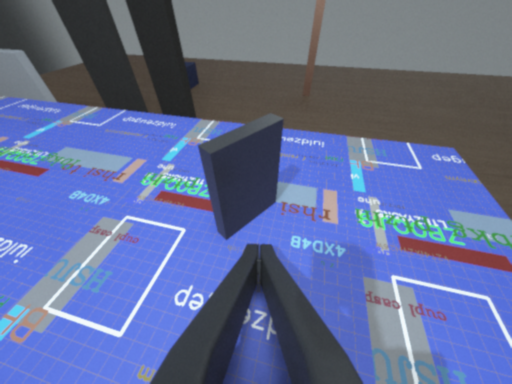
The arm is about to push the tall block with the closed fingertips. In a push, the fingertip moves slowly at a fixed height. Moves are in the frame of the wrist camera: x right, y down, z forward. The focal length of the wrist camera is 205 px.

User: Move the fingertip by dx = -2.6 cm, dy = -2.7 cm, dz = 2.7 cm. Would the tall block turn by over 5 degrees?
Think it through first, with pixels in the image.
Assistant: The push goes from (259, 257) to (228, 215).
In the image, it goes mostly up.
The center of mass is at (247, 181). Projected to the push's height, it's at (248, 209).
The push's line passes left of the center of mass.
Pushing up, left of the center of mass, turns it clockwise.
Answer: Yes.
